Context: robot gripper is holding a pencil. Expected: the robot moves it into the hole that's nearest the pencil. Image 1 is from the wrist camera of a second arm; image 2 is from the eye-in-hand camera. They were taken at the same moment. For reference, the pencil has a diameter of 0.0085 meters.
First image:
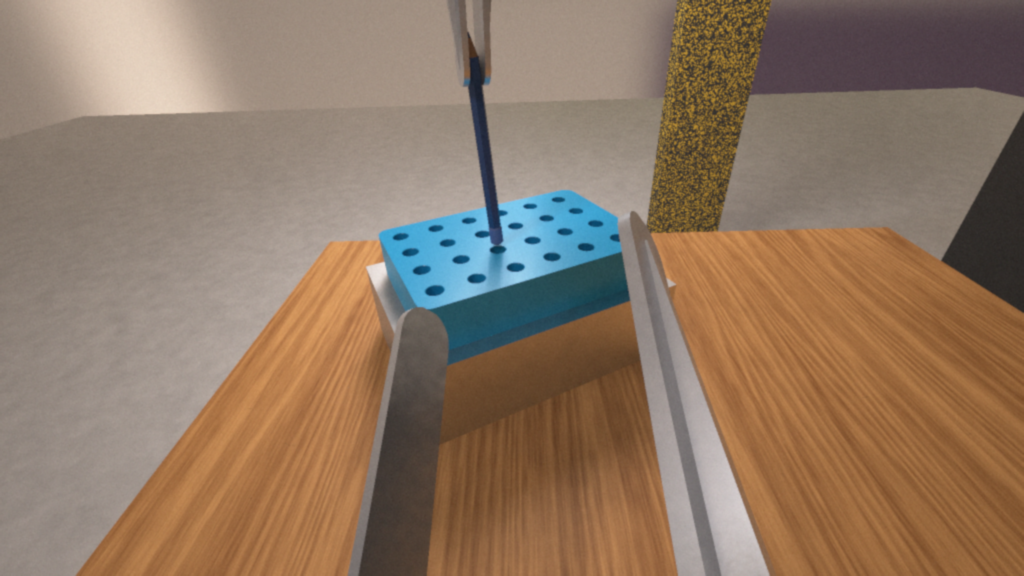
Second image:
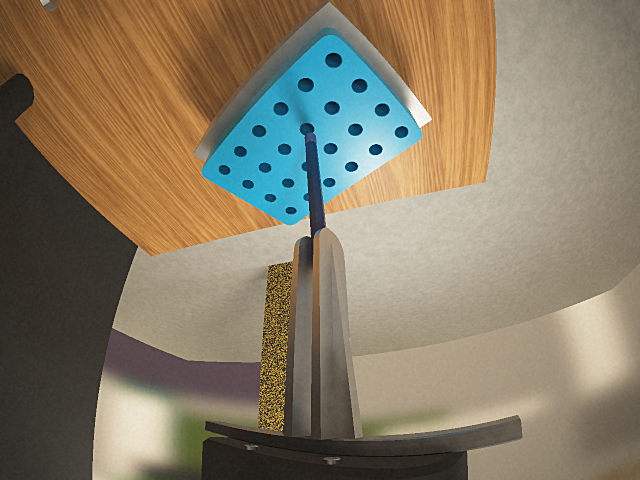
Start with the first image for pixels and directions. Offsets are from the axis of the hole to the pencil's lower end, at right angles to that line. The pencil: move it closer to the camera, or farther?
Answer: Closer
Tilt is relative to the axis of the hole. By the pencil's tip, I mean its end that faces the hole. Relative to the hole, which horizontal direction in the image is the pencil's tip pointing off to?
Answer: Right
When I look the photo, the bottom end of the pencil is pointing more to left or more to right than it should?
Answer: right
